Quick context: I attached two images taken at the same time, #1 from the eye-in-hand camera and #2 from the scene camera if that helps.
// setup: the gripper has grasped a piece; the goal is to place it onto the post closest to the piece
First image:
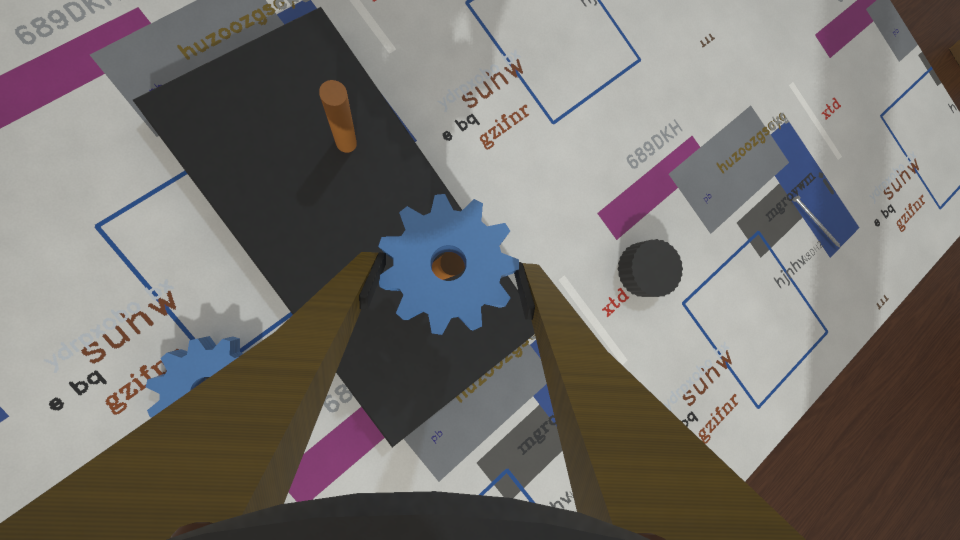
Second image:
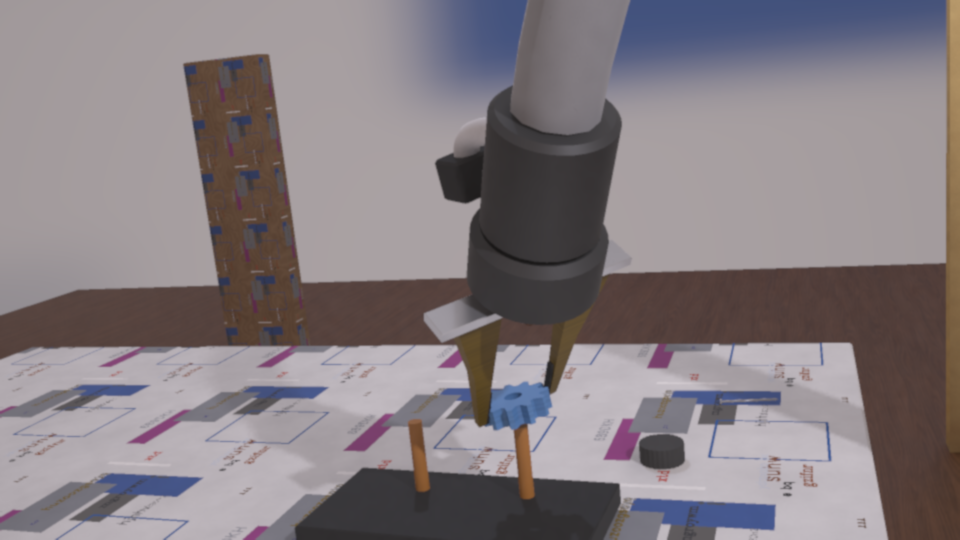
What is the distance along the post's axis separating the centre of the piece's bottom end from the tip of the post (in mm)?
8.5 mm

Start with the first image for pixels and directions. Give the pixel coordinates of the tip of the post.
(453, 262)

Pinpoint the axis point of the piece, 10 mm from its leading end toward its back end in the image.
(448, 263)

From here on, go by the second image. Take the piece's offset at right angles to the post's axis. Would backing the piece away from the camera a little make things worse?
No

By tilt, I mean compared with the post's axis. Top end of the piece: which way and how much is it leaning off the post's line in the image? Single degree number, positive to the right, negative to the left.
-8°

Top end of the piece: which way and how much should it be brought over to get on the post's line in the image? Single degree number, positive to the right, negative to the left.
8°

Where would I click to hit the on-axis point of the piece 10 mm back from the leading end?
(513, 399)

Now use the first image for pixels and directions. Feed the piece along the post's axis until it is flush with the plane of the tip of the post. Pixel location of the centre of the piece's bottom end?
(444, 269)

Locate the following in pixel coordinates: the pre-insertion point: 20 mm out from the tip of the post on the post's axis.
(463, 257)

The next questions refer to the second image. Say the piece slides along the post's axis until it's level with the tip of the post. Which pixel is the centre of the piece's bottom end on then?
(519, 427)

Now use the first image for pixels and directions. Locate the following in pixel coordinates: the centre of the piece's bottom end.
(448, 268)

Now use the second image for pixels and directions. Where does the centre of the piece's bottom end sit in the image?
(517, 414)

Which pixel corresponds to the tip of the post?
(520, 425)

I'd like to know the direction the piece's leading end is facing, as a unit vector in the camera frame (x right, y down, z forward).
[0.25, 0.94, 0.23]

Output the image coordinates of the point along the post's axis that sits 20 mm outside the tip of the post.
(517, 393)

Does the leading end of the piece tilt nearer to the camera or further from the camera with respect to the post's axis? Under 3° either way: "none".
none

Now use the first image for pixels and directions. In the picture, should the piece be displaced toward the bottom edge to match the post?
No

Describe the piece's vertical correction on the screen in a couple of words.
Move it up
